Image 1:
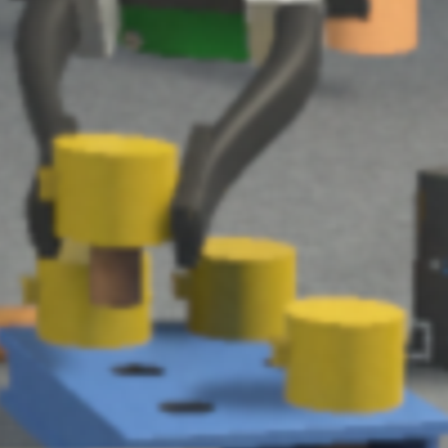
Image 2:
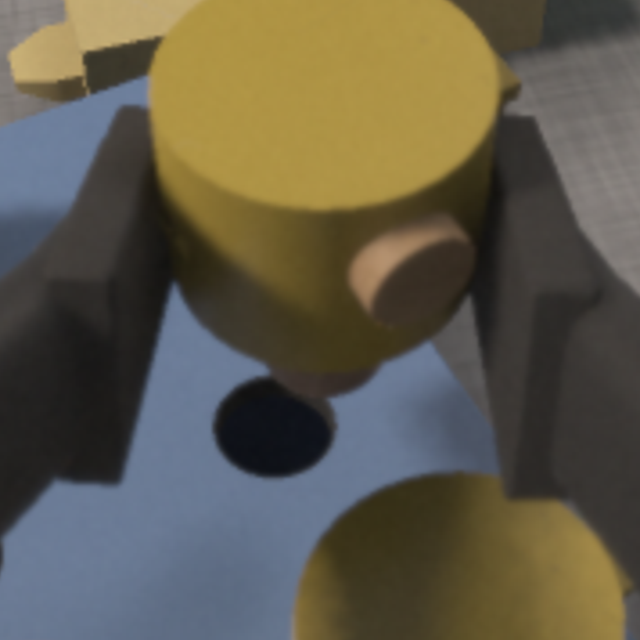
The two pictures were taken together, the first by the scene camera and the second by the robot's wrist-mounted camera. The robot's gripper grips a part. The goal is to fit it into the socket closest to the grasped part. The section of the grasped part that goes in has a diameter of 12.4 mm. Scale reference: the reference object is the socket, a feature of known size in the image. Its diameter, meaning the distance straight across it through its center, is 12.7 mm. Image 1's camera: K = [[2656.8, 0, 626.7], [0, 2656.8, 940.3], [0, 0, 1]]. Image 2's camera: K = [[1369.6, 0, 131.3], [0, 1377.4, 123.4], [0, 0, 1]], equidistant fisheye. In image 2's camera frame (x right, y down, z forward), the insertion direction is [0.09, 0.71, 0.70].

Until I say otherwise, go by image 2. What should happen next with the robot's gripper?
Shift the part 5 mm left and 1 mm to the far side. Then push it straight in.
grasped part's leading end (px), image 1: (116, 303)
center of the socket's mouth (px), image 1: (137, 370)
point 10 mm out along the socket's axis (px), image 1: (137, 328)
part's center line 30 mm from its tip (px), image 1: (115, 171)
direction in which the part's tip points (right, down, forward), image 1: [-0.08, 0.91, 0.42]
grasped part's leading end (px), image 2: (324, 347)
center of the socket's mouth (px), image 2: (274, 425)
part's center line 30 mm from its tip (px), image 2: (323, 131)
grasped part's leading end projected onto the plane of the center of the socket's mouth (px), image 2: (321, 432)
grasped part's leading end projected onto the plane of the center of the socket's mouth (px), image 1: (117, 368)
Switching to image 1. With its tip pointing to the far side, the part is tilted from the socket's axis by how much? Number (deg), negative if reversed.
0
